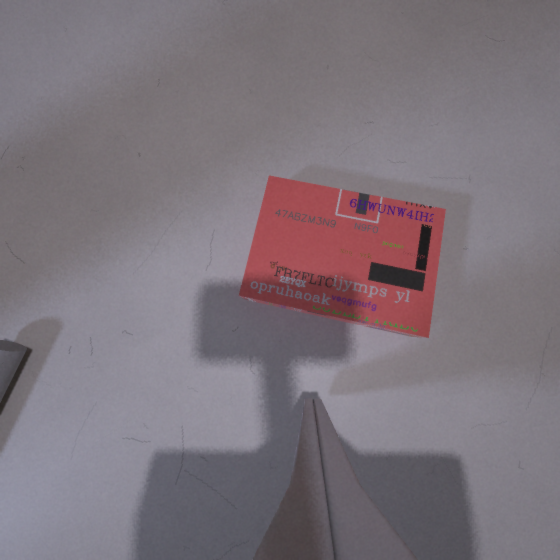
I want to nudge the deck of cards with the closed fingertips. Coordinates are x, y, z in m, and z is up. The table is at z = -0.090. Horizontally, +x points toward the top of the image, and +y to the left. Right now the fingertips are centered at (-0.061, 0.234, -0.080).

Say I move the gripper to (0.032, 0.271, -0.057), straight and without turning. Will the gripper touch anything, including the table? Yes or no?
No

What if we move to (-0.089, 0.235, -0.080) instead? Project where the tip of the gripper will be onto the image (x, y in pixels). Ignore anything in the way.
(312, 478)

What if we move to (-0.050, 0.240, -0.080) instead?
(297, 379)

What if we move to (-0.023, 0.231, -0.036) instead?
(332, 309)
